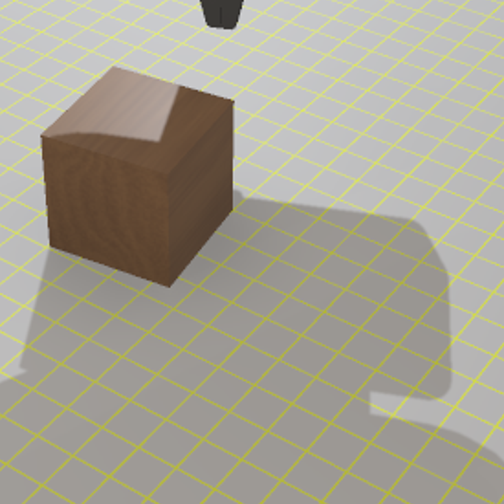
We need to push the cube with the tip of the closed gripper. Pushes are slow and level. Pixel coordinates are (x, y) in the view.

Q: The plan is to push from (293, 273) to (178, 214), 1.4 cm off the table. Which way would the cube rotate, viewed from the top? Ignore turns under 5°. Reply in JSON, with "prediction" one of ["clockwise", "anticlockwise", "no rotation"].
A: {"prediction": "no rotation"}

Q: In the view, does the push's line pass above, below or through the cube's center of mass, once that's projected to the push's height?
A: Through it

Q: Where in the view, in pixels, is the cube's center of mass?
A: (140, 174)

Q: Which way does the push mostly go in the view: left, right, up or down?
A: left
